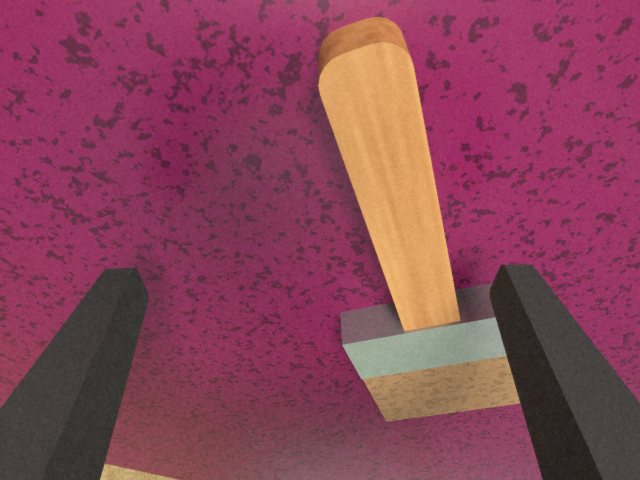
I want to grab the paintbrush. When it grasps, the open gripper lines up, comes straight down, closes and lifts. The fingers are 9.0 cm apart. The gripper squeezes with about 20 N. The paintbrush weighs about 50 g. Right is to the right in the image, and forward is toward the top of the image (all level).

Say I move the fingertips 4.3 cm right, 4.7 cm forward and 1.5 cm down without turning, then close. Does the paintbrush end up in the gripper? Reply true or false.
true
